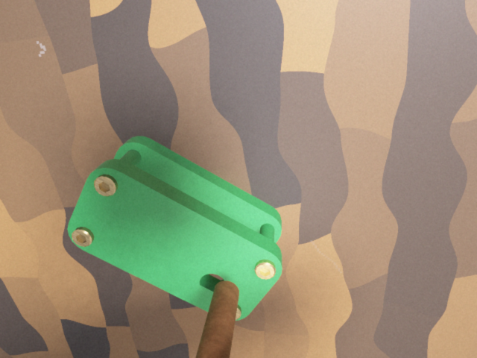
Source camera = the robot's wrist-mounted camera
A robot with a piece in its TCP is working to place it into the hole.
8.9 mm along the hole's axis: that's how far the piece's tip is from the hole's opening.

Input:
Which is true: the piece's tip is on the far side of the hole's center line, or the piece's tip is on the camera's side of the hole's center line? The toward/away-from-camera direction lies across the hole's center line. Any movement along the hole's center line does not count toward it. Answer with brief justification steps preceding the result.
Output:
Leading end at [226, 292], hole at [212, 284]
Gap along the axis ≈ 8.9 mm
Pushed straight in, it lands at [230, 270]
Its miss has a component of 17.0 px towards the camera
Scale that way ≈ 2.55 px/mm
Offset = 17.0 / 2.55 = 6.7 mm
Answer: camera's side
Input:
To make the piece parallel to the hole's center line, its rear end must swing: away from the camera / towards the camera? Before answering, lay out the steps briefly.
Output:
Leading end at [226, 292]
20 mm back along its center line: [215, 343]
If it were straight, that would be at [214, 354]
The difference has a component of 10.3 px towards the camera
At about 3.04 px/mm, that's 10.3 / 3.04 = 3.4 mm
Its rear end leans asin(3.4 / 20) = 10° that way, so its leading end points away from the camera
Answer: away
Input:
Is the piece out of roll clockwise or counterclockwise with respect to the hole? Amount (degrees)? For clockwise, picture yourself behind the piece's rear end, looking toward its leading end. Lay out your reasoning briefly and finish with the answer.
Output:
Across its leading end, its midline runs from [217, 295] to [235, 288]
Matched to the hole, that would run from [221, 299] to [231, 284]
So it's rolled about 35° clockwise
Answer: clockwise, 35°
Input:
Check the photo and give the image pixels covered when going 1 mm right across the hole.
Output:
3.3
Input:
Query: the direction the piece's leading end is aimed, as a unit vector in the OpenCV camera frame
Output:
[0.09, -0.27, 0.96]
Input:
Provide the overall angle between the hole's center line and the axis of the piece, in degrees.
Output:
10°
